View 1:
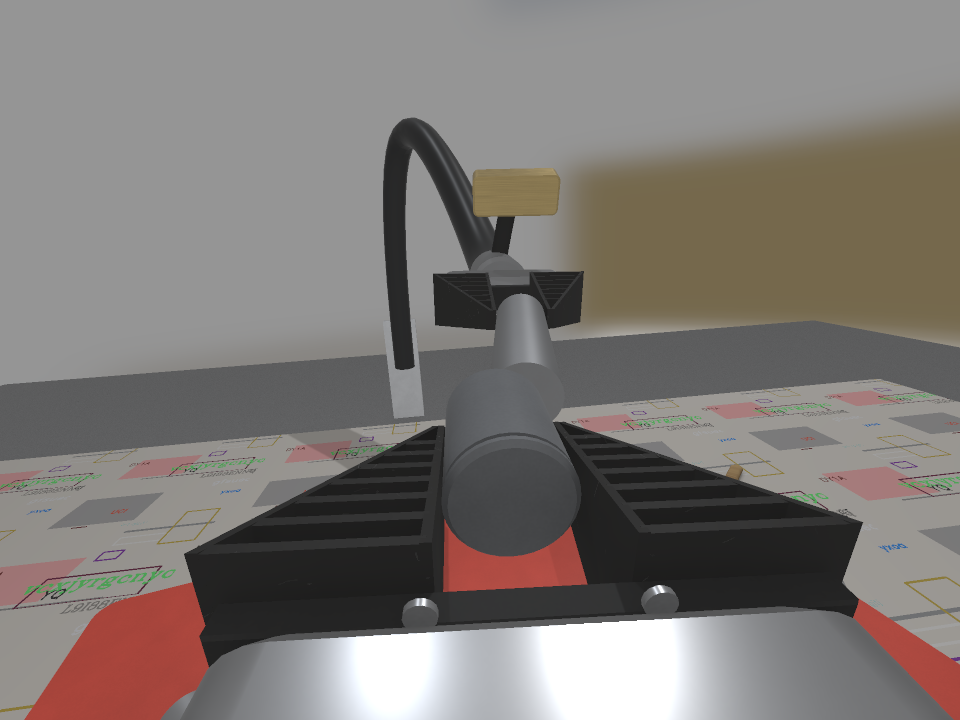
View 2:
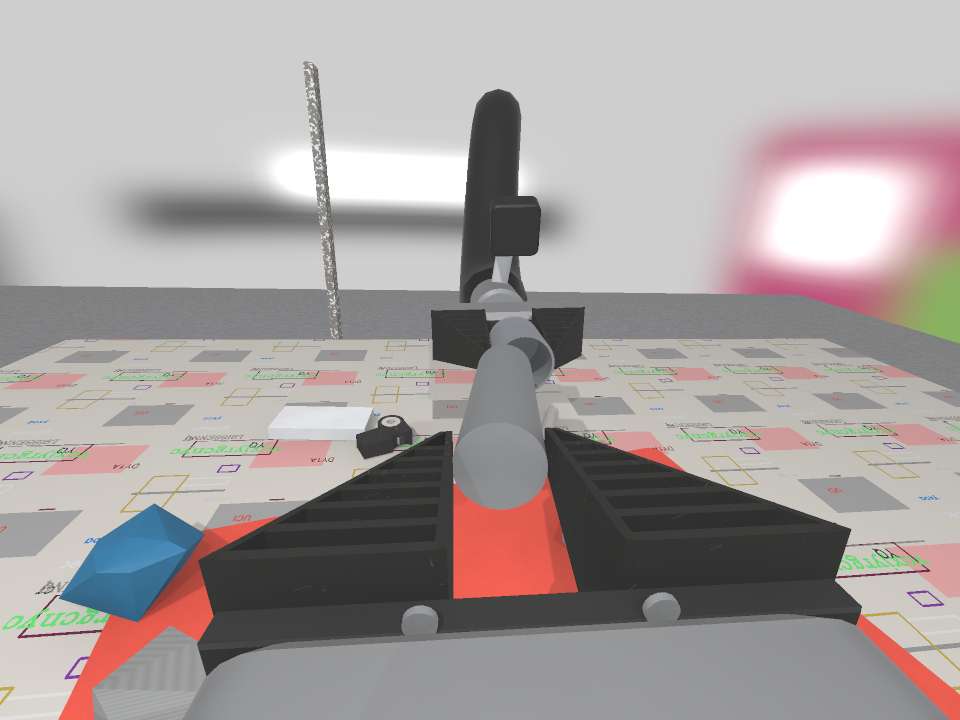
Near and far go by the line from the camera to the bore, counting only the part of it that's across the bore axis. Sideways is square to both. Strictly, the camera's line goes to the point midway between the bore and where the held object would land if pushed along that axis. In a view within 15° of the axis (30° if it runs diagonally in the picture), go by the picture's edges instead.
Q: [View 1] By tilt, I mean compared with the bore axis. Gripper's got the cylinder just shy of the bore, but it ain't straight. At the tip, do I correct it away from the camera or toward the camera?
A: Toward

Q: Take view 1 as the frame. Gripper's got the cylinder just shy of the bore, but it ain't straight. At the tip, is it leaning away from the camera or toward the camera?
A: Away

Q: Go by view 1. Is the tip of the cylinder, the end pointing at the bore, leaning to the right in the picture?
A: No

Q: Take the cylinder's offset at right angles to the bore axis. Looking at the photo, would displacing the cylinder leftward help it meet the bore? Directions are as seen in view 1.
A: Yes

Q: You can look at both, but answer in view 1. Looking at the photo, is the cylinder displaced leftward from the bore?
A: No

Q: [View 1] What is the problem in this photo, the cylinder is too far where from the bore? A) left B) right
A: B
